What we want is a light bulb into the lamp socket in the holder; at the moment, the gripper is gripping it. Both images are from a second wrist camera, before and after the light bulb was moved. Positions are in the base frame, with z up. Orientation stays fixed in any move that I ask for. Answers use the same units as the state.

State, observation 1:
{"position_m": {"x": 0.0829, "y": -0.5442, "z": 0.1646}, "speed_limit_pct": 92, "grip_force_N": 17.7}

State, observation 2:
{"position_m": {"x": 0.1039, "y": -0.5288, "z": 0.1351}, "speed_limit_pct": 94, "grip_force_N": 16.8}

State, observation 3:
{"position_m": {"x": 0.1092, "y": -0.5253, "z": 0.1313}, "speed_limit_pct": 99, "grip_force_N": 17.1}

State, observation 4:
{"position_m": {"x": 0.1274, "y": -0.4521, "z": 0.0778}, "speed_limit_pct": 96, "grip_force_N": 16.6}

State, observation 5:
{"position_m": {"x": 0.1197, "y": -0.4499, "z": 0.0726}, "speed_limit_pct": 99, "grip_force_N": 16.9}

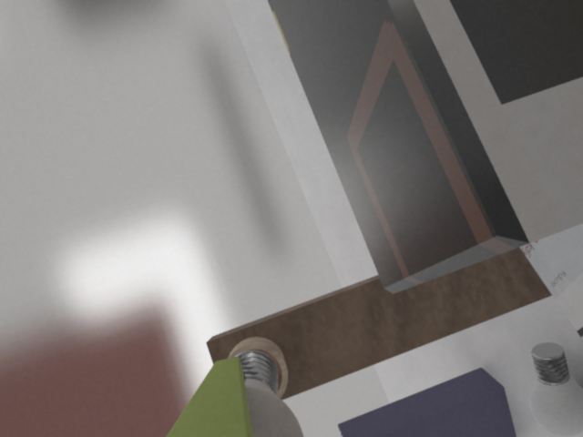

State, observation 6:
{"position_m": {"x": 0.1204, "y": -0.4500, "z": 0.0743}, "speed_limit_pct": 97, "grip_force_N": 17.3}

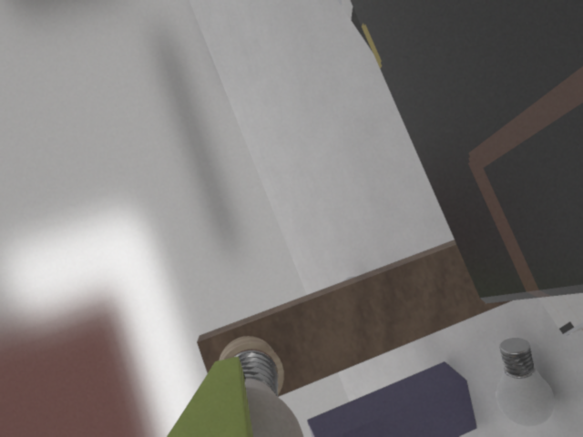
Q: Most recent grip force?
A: 17.3 N

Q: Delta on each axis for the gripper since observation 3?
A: {"x": 0.0112, "y": 0.0753, "z": -0.0570}

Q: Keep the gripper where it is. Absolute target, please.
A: {"x": 0.1204, "y": -0.4500, "z": 0.0743}
